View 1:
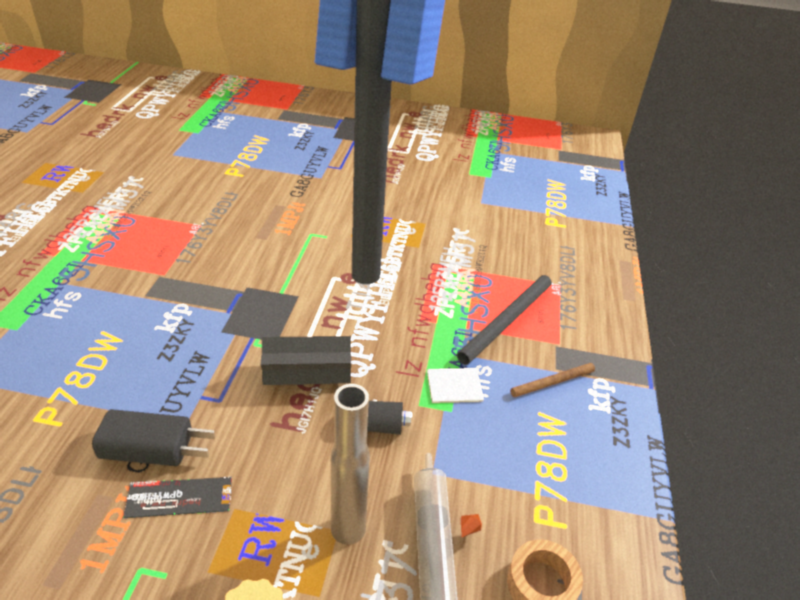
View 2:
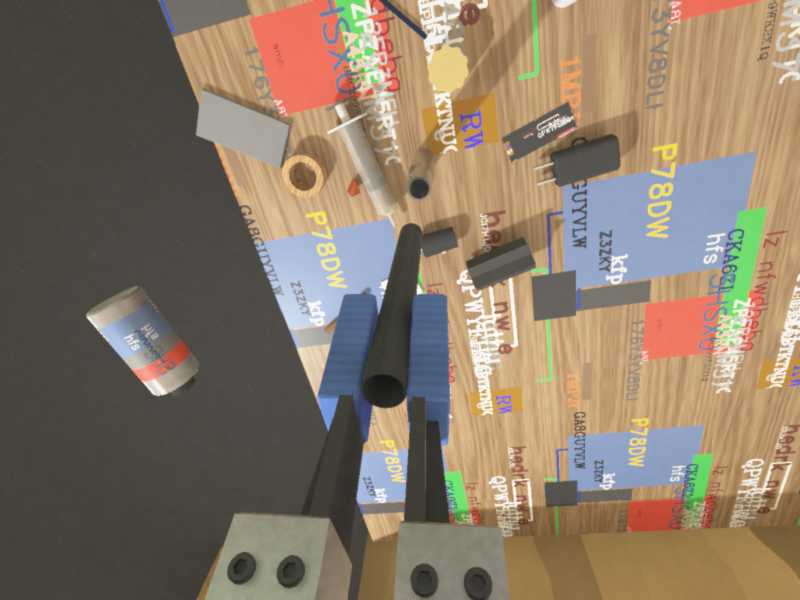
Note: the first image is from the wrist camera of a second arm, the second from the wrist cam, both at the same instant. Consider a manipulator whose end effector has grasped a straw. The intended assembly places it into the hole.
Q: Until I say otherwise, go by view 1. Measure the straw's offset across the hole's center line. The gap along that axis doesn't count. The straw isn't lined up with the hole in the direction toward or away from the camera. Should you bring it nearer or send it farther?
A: Nearer
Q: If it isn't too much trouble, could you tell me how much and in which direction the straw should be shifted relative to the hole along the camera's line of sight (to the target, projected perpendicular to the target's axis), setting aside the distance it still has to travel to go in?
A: 6 mm toward the camera
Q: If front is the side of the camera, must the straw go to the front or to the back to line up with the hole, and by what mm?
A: To the front, 6 mm.
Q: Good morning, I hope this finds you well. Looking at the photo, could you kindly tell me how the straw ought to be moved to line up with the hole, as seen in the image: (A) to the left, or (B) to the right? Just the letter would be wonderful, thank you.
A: A
